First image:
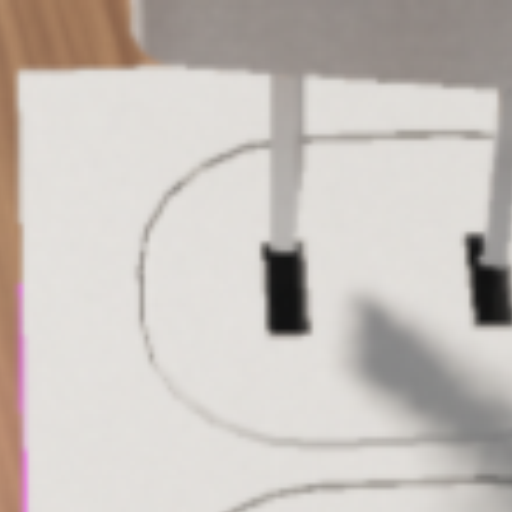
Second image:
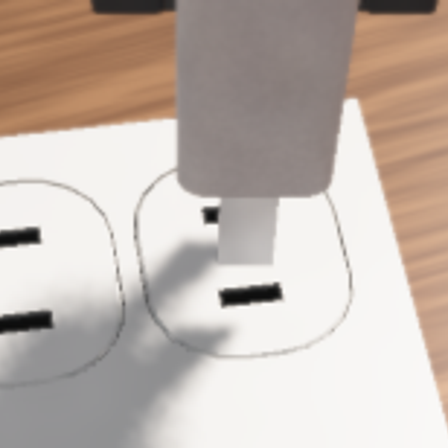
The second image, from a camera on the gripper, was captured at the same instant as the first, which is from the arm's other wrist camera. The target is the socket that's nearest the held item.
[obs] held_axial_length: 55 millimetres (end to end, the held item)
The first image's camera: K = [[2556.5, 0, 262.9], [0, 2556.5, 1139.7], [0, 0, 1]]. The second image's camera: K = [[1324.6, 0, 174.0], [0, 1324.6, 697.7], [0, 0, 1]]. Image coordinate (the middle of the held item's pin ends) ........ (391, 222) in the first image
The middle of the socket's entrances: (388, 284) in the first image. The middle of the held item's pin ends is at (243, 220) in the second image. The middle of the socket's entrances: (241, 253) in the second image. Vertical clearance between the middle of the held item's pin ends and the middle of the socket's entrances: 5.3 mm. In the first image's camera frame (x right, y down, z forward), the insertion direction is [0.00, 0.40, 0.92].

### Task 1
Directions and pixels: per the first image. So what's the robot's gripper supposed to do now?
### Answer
Turn the held item 8° counterclockwise, as seen from its tail end. Then slide it straight in.
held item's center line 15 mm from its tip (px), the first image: (405, 22)
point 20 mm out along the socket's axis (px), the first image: (405, 26)
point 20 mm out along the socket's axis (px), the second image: (250, 120)
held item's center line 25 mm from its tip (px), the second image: (255, 36)
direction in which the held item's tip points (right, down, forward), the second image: [0.00, 0.40, 0.92]
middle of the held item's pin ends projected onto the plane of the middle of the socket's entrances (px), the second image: (241, 253)
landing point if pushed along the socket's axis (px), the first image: (387, 284)

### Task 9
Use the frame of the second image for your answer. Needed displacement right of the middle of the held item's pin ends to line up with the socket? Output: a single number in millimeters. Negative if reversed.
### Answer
0.0

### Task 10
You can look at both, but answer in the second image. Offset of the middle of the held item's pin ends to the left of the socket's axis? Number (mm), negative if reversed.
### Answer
0.0
